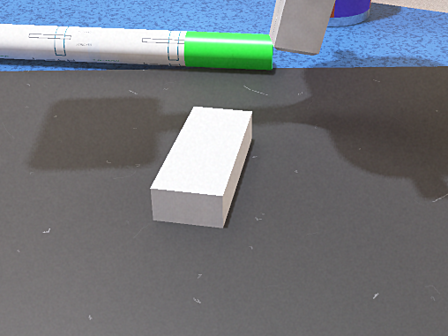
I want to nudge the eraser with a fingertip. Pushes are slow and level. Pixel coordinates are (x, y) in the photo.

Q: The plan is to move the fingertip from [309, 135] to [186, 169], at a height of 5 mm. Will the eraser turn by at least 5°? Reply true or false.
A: true
